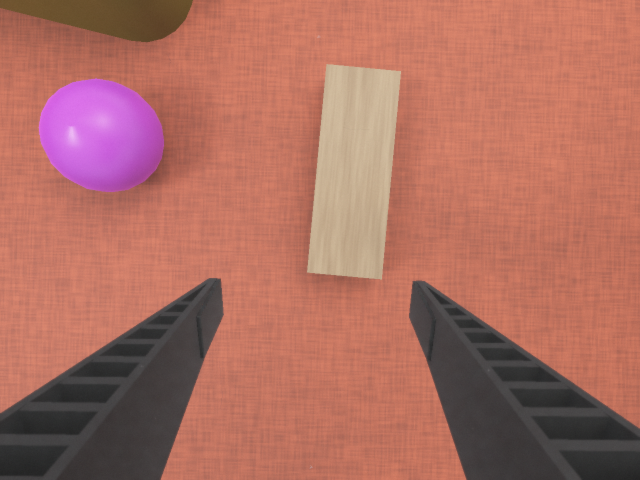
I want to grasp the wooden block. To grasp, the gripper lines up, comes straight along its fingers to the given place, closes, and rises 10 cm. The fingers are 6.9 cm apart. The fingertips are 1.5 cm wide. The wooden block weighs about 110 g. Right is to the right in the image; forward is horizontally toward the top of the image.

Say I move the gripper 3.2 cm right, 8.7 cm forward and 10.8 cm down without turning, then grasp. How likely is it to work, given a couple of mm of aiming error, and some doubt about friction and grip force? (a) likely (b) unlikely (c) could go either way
a

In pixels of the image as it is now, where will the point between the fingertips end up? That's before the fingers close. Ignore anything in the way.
(367, 137)

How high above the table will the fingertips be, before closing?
1.9 cm
